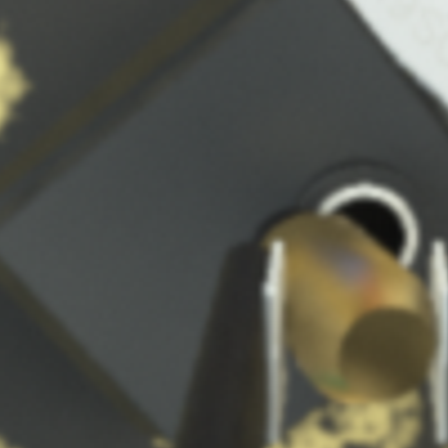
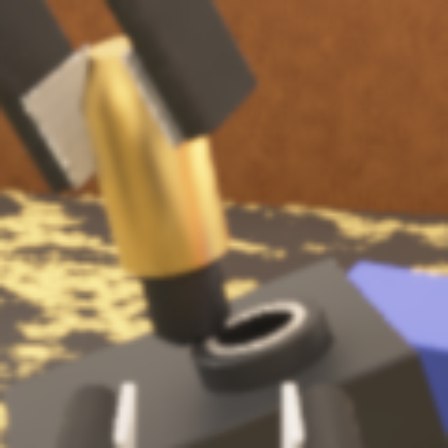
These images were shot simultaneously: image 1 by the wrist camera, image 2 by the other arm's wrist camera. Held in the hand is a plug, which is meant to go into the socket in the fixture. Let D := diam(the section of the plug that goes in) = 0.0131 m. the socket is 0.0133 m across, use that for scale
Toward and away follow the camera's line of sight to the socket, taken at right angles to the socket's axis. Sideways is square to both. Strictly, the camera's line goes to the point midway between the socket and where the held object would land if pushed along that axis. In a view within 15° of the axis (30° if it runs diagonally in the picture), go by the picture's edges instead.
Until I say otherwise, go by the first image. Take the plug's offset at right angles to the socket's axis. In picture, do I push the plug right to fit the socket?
Yes
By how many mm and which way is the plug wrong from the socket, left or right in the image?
10 mm left
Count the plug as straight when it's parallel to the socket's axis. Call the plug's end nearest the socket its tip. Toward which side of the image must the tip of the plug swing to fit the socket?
Right
